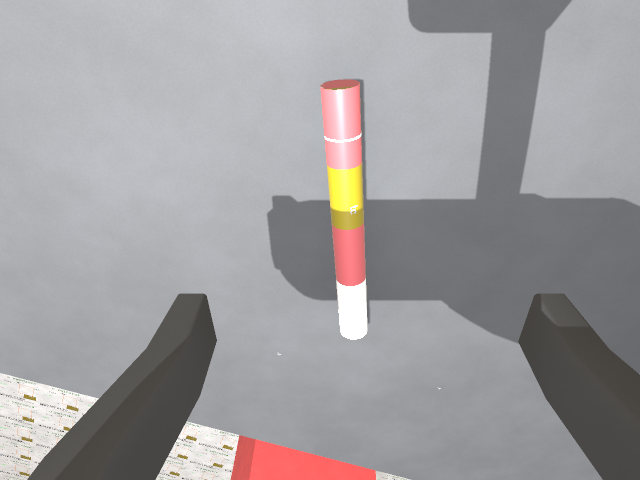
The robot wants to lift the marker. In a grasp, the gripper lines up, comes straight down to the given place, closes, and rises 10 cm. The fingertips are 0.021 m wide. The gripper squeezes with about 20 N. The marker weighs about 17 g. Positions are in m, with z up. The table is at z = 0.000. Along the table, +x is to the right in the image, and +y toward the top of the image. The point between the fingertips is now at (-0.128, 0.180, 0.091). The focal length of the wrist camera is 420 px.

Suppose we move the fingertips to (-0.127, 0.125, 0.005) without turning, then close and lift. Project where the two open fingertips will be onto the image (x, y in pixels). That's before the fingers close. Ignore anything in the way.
(264, 280) and (439, 280)

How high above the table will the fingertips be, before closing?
0.005 m

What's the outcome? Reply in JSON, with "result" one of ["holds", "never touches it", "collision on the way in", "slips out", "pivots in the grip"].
{"result": "holds"}
